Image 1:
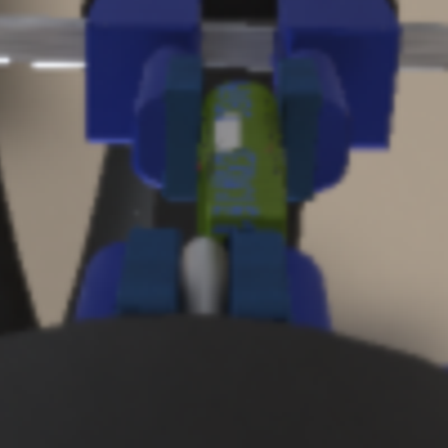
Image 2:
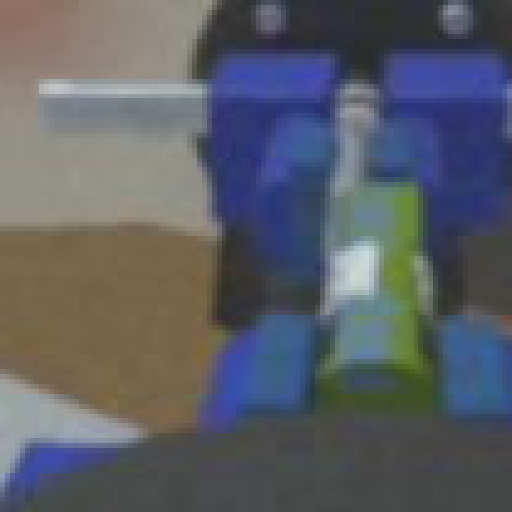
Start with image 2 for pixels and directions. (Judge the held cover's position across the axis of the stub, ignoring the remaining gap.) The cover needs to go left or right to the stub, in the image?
Left
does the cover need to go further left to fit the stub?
yes
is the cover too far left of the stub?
no
